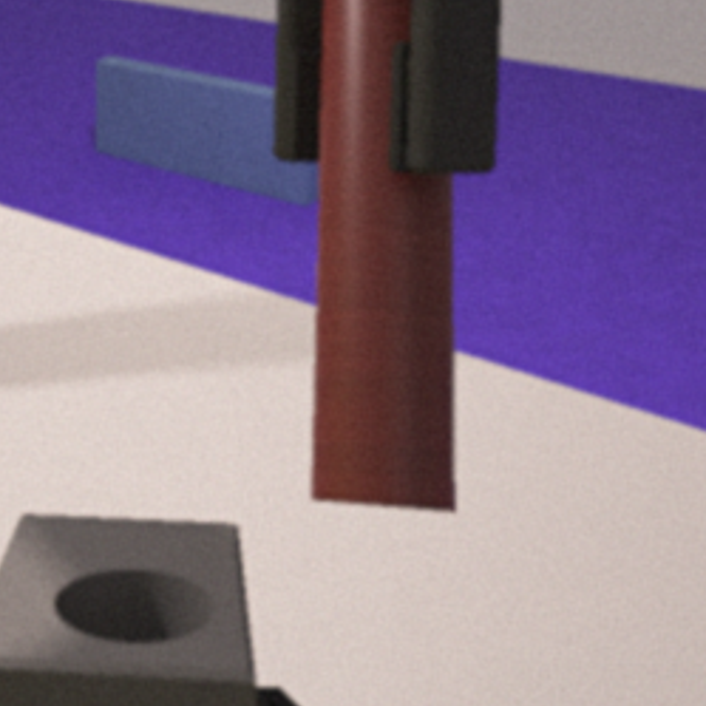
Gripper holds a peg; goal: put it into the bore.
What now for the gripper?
Swing the peg's back end 20 degrees towards the camera, pivoting on its tip. Shift the peg 26.5 mm left and 16.1 mm towards the camera. Then guide it straight in.
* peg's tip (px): (382, 506)
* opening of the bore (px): (134, 603)
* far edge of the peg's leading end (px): (374, 506)
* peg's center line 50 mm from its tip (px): (386, 99)
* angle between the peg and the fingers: 20 degrees
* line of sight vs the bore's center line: 65 degrees
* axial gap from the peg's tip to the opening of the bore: 6.3 mm
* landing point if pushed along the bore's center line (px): (380, 560)
